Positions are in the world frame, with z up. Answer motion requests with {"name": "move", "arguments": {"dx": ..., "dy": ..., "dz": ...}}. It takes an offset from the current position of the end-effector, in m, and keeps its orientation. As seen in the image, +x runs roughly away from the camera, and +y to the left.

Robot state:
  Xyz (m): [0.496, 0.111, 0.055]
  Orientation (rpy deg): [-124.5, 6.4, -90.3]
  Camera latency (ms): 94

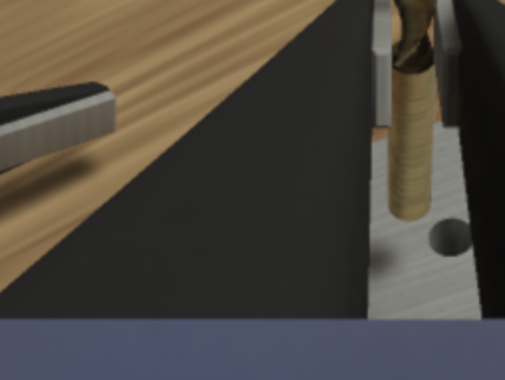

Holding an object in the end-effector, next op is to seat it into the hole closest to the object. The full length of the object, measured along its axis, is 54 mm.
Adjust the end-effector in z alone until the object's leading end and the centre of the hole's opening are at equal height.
{"name": "move", "arguments": {"dx": 0.000, "dy": 0.000, "dz": -0.009}}
